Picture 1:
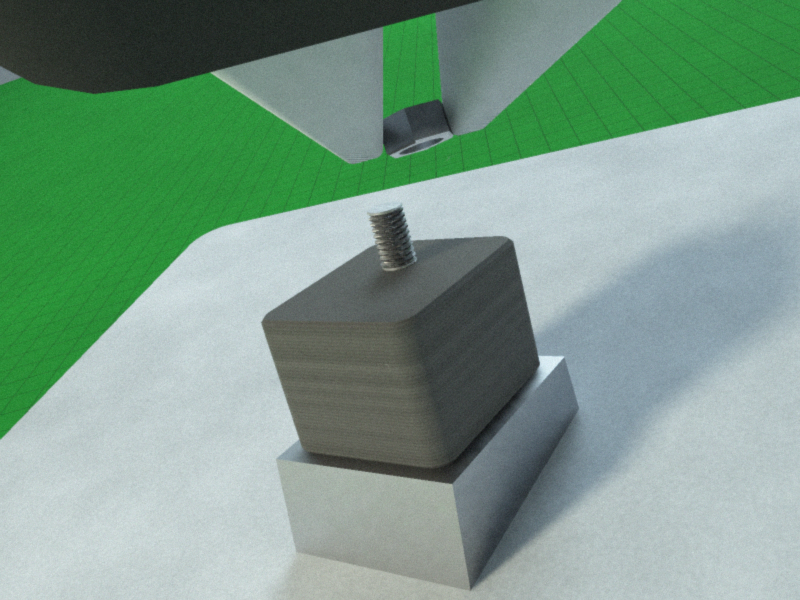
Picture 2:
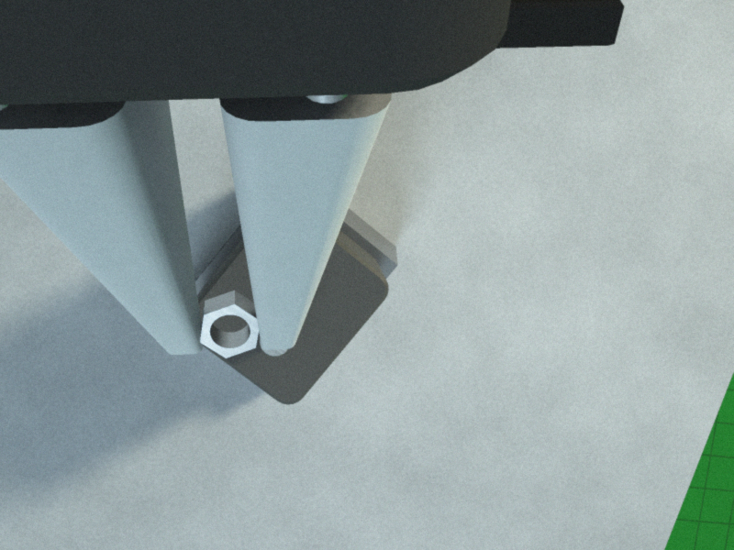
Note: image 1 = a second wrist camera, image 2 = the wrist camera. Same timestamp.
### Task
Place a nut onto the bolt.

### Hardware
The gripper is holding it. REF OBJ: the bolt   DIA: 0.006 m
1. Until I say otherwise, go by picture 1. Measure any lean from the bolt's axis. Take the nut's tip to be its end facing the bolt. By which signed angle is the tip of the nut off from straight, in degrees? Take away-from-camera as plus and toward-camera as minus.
-18°
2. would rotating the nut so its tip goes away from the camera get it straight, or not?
yes
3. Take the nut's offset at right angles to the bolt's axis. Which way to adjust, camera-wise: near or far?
Far.
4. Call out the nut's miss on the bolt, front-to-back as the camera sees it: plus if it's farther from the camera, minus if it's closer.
-7 mm
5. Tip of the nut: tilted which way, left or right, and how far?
5° to the right
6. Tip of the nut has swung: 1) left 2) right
2
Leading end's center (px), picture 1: [421, 146]
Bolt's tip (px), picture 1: [384, 207]
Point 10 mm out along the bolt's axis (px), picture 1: [367, 145]
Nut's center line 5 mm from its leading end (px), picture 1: [410, 114]
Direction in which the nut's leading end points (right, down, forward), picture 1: [0.32, 0.95, 0.02]
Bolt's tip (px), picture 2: [275, 341]
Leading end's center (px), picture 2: [230, 316]
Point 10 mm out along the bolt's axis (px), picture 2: [273, 356]
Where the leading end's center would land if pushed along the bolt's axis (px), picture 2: [234, 304]
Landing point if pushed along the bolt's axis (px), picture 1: [435, 204]
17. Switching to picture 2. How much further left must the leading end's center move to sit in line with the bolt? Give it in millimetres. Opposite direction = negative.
-7
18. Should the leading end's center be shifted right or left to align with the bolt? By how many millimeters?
Right, 7 mm
